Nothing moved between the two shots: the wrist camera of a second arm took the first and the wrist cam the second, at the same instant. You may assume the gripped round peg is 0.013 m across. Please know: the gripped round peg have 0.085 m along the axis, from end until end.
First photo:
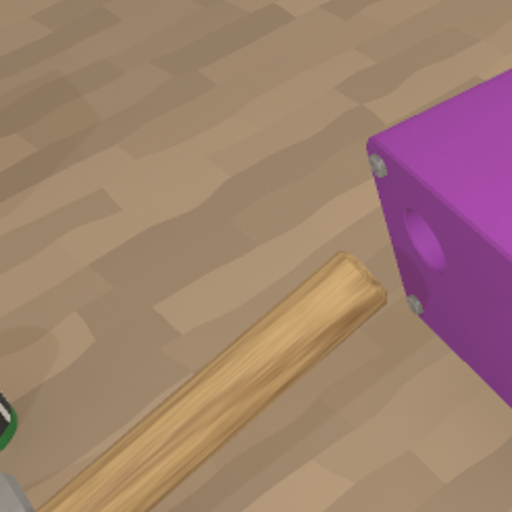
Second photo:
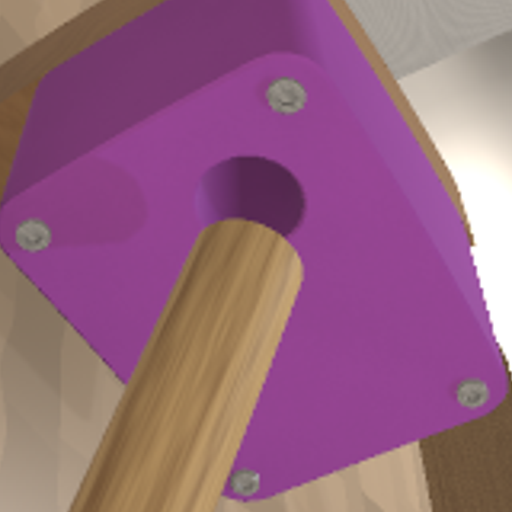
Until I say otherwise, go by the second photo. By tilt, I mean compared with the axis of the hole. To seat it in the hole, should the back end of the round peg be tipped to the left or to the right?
right

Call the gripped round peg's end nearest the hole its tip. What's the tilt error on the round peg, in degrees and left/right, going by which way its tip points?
16° right

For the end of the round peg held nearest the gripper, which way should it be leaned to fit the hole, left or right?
right

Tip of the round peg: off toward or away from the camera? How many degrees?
Toward, 9°

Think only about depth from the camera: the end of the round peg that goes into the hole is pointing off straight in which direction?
Toward the camera
